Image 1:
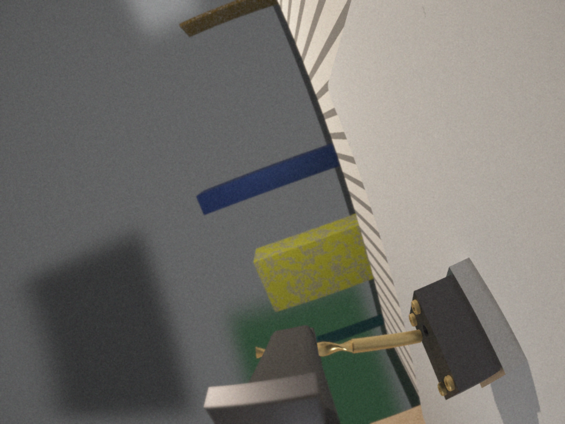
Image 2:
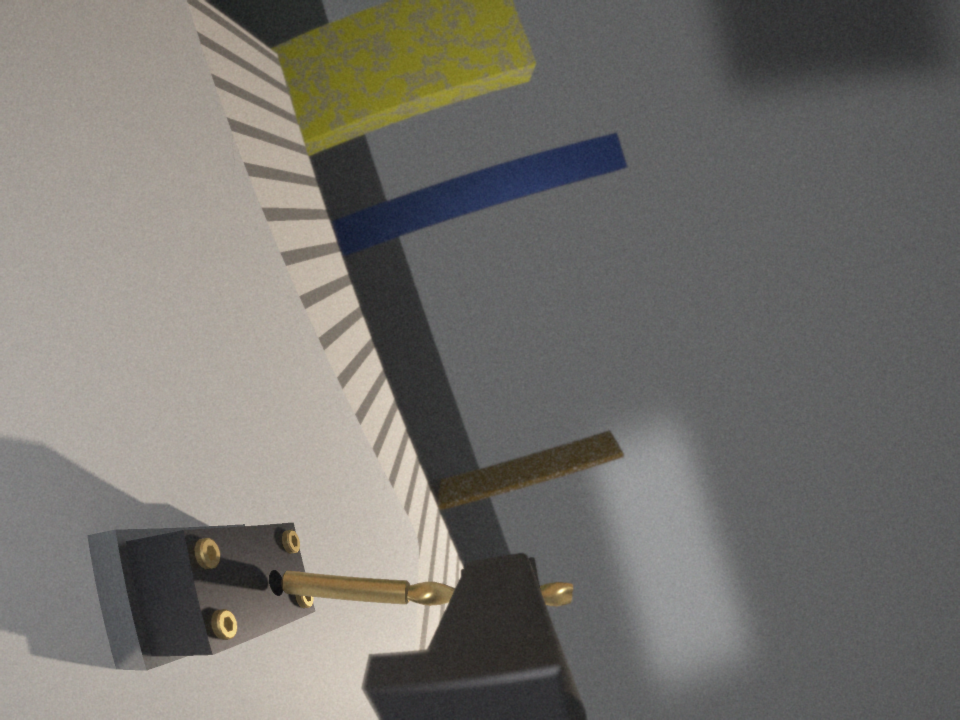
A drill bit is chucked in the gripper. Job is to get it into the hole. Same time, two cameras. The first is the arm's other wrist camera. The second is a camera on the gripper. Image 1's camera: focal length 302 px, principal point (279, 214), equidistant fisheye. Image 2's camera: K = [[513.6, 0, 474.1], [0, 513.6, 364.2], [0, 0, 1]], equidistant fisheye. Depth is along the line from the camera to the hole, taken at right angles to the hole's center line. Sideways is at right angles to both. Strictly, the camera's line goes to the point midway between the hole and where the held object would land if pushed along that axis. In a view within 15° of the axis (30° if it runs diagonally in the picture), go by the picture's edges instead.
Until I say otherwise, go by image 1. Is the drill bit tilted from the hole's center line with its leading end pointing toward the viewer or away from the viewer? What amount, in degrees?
13° away
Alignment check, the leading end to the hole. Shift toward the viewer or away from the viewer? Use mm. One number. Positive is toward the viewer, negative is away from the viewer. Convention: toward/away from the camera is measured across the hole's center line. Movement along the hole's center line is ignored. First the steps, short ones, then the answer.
Image 1: leading end at (420, 336), hole at (426, 332)
Image 2: leading end at (285, 581), hole at (276, 582)
Let g be the gap along the axis, d the offset away from image 1's camera, and s the offset downward in image 1
s ≈ 0.6 mm
In image 1 it looks 3.0 mm out along the axis: 0.97 g + 0.24 d = 3.0
In image 2 it looks 0.1 mm across the axis (down is positive): -0.98 d - 0.19 s = 0.1
Solving: g = 3.1 mm, d = -0.2 mm
Answer: -0.2
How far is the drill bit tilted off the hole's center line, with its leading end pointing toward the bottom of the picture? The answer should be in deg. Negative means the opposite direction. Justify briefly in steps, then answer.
Leading end at (420, 336)
50 mm back along its center line: (308, 350)
If it were straight, that would be at (313, 374)
The difference has a component of 23.4 px toward the top of the picture
At about 2.27 px/mm, that's 23.4 / 2.27 = 10.3 mm
Its back end leans asin(10.3 / 50) = 12° that way, so its leading end points toward the bottom of the picture
Answer: +12
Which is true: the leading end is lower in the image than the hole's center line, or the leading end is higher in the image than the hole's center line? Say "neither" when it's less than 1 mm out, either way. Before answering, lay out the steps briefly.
Leading end at (420, 336), hole at (426, 332)
Gap along the axis ≈ 3.1 mm
Pushed straight in, it lands at (426, 333)
Its miss has a component of 1.3 px toward the bottom of the picture
Scale that way ≈ 2.16 px/mm
Offset = 1.3 / 2.16 = 0.6 mm
Answer: neither
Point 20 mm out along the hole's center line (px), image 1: (384, 349)
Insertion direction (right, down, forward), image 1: [0.94, -0.33, -0.08]
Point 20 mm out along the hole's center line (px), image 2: (343, 571)
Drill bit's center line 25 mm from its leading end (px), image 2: (380, 590)
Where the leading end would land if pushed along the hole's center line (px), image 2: (275, 583)
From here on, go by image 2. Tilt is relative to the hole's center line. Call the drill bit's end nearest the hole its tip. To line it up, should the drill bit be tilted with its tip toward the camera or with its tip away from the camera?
Tilt it 10° with its tip away from the camera.
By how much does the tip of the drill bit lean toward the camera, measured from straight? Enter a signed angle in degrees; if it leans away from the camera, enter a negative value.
10°
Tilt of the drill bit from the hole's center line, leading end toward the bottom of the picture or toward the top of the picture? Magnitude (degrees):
15° up
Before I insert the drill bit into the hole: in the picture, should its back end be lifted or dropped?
Lifted
